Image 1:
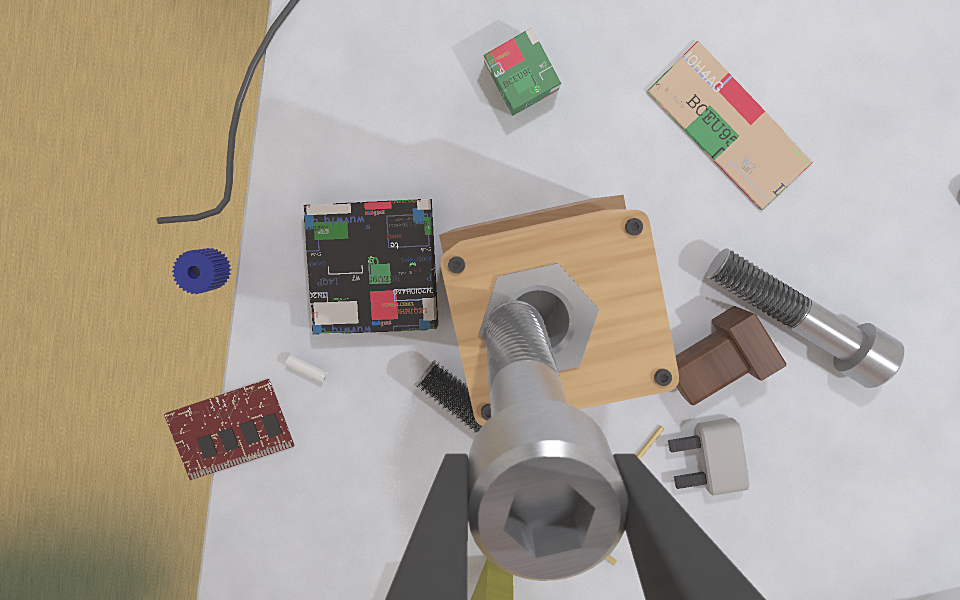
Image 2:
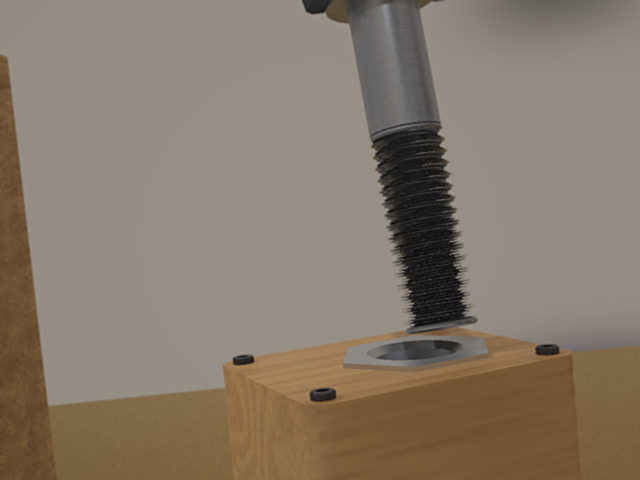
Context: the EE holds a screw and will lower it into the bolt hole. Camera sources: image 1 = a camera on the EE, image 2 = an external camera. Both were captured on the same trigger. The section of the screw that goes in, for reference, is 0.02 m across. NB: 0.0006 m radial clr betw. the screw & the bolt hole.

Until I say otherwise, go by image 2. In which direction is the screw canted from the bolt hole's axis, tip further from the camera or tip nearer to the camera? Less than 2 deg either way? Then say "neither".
nearer
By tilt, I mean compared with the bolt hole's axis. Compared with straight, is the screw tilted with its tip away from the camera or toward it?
It's tilted with its tip toward the camera.
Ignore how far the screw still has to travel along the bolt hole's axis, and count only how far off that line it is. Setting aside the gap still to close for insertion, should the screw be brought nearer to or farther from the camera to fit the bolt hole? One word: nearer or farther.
nearer
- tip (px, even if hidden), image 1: [514, 327]
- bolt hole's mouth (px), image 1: [538, 321]
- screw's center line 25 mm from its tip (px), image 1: [519, 355]
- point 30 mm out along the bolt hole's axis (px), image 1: [543, 337]
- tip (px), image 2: [441, 328]
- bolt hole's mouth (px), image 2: [414, 349]
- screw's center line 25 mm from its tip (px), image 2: [424, 235]
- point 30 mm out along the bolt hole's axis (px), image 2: [404, 234]
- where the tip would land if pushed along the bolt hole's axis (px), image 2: [443, 344]
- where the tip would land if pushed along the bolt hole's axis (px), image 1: [514, 325]
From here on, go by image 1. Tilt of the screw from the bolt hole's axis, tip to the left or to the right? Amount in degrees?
3 deg left
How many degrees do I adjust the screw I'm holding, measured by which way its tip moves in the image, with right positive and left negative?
3°
